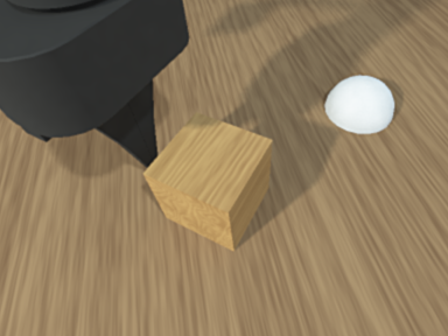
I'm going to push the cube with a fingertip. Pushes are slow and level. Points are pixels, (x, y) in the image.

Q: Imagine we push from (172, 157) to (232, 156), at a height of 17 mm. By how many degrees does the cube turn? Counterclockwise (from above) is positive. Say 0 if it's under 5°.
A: -32
